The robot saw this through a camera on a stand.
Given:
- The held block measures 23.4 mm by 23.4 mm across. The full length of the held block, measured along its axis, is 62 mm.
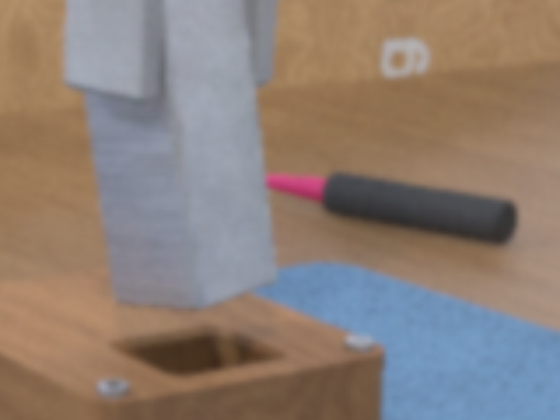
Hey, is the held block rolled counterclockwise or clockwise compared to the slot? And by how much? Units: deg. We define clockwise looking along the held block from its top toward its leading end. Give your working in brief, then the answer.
Across its leading end, its midline runs from [154, 289] to [239, 295]
Matched to the slot, that would run from [165, 285] to [228, 299]
So it's rolled about 15° counterclockwise
Answer: 15° counterclockwise
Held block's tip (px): [196, 292]
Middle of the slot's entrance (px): [197, 349]
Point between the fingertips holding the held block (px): [169, 87]
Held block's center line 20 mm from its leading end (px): [182, 187]
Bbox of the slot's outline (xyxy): [110, 325, 285, 375]
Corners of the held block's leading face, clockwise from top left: [113, 303], [193, 275], [278, 281], [199, 311]
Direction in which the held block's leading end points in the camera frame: [0.14, 0.93, 0.33]
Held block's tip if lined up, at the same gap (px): [197, 292]
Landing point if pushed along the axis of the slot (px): [195, 349]
